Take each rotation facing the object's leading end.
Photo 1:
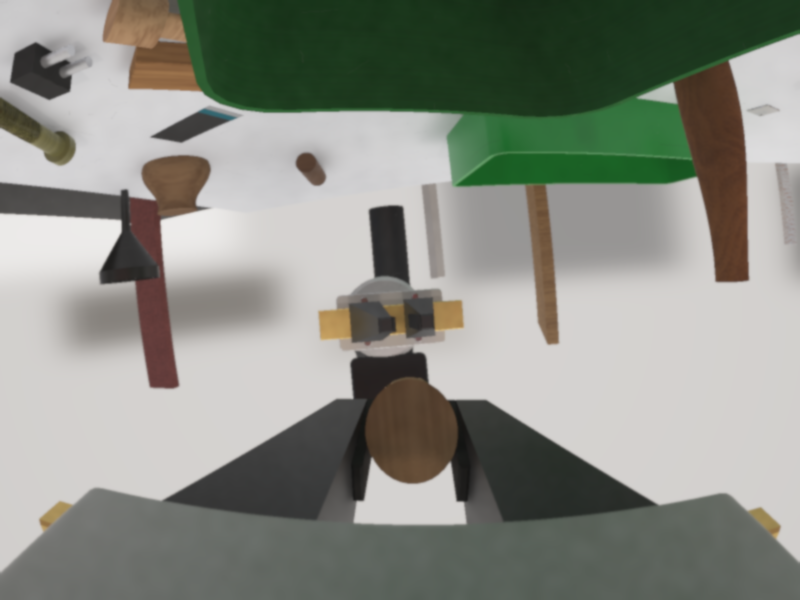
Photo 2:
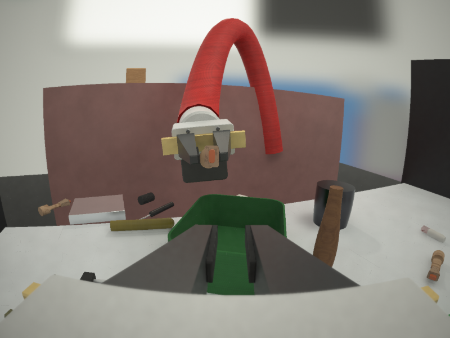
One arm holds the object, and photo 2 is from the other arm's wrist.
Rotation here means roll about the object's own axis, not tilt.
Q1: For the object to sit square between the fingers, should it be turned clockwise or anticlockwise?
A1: anticlockwise

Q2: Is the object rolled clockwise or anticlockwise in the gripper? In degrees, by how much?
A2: clockwise, 5.9°
